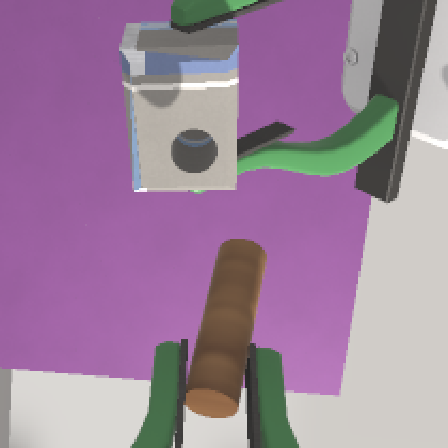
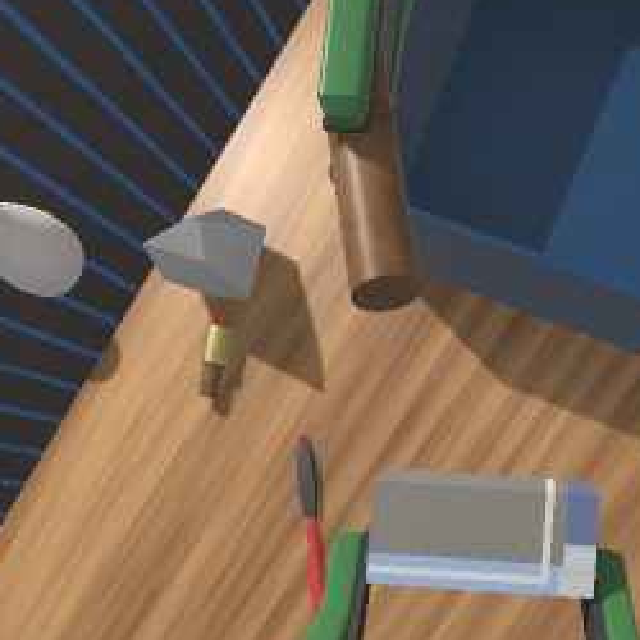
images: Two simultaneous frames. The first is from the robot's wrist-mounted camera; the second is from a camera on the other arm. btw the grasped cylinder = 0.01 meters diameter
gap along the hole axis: 24 mm
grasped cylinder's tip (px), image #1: (242, 255)
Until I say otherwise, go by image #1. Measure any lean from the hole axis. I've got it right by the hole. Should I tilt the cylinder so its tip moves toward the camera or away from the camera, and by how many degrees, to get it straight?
Tip away from the camera, 12.6°
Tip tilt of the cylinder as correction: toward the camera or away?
As correction, the tip should be tilted 12.6° away from the camera.
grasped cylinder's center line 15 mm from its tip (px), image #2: (371, 198)
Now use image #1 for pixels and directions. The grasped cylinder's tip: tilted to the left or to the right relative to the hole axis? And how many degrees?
10.3 degrees right
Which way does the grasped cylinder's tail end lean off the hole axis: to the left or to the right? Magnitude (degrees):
10.3 degrees left
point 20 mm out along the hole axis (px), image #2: (457, 345)
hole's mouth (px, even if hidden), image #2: (448, 476)
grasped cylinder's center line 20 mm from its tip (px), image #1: (224, 335)
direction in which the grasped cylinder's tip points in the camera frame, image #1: [0.22, -0.83, 0.52]
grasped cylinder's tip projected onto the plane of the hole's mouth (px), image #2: (374, 464)
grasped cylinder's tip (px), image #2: (386, 294)
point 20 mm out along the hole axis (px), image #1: (191, 200)
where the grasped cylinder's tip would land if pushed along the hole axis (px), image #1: (239, 193)
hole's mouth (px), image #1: (193, 151)
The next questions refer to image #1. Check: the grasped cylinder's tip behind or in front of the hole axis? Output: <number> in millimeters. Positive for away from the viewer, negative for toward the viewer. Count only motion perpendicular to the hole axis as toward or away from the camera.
+11
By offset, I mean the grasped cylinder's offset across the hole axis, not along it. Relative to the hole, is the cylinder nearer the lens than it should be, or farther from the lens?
Farther
